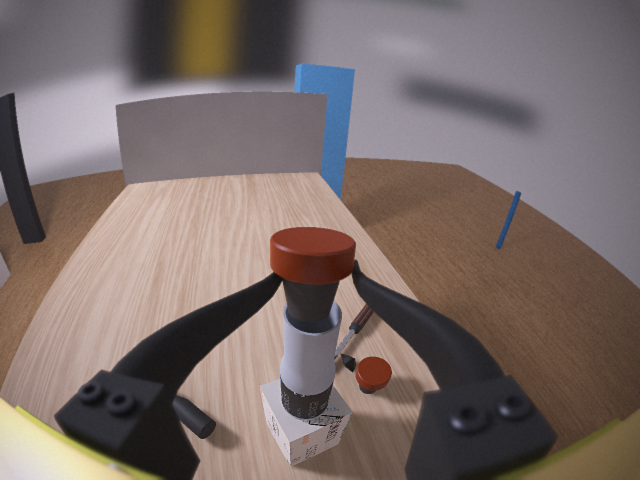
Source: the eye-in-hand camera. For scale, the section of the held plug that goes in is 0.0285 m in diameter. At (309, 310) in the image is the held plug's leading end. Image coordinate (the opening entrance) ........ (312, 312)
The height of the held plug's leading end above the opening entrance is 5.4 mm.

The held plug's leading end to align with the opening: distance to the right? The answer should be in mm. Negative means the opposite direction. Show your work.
Leading end at (309, 310), opening at (312, 312)
Gap along the axis ≈ 5.4 mm
Pushed straight in, it lands at (308, 317)
Its miss has a component of 3.9 px to the left
Scale that way ≈ 1.88 px/mm
Offset = 3.9 / 1.88 = 2.1 mm
So: 2.1
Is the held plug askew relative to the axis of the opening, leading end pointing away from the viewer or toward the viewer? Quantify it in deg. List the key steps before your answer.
If it were straight, the held plug would be seen about 45° from end-on
It's seen about 58° from end-on
Its tail end leans 58 - 45 = 13° away from the viewer, so its leading end points toward the viewer
So: Toward, 13 degrees
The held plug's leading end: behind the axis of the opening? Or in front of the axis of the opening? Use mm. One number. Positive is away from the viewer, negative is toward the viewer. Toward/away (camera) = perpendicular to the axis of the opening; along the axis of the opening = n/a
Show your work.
Leading end at (309, 310), opening at (312, 312)
Gap along the axis ≈ 5.4 mm
Pushed straight in, it lands at (308, 317)
Its miss has a component of 4.9 px toward the viewer
Scale that way ≈ 1.34 px/mm
Offset = 4.9 / 1.34 = 3.7 mm
So: -3.7
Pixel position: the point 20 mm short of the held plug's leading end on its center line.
(311, 275)
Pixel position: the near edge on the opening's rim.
(311, 333)
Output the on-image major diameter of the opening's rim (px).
54 px
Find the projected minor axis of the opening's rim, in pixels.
38 px
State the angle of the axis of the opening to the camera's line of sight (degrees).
44 degrees
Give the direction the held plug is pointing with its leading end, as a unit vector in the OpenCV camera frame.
[-0.07, 0.95, 0.31]
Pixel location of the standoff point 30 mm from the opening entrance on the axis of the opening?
(316, 268)
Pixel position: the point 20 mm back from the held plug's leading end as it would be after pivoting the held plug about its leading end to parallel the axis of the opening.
(311, 280)
